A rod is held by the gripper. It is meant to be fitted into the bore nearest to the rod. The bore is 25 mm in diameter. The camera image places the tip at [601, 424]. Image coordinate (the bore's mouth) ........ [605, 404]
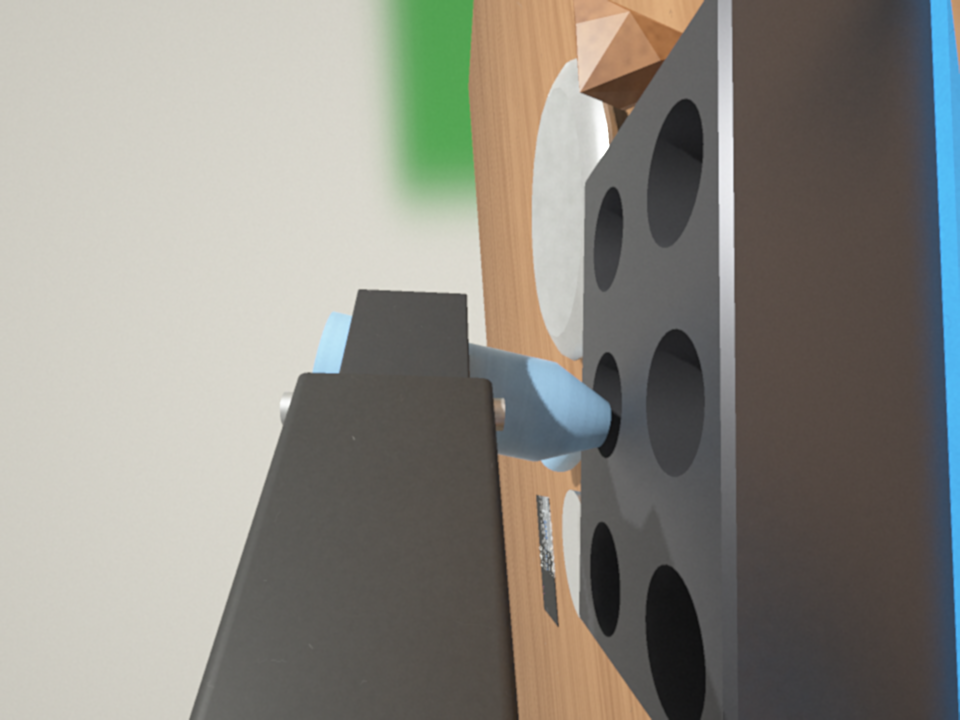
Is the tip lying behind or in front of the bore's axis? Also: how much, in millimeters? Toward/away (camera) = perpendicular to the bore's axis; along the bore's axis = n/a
in front, 0.8 mm

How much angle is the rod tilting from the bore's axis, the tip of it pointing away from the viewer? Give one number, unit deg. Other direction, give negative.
4

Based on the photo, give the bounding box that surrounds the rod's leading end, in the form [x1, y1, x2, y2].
[592, 401, 610, 447]

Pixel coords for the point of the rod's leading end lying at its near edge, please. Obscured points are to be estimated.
[609, 424]

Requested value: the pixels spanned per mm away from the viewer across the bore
1.2

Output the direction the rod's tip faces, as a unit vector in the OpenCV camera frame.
[0.97, 0.22, 0.12]

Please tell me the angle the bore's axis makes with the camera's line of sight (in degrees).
74 degrees

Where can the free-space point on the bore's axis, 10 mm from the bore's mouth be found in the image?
[563, 403]

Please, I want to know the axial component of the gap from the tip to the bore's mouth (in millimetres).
1.2 mm

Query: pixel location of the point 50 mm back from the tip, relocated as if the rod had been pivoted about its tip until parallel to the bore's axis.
[385, 418]

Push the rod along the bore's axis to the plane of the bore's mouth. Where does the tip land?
[606, 424]
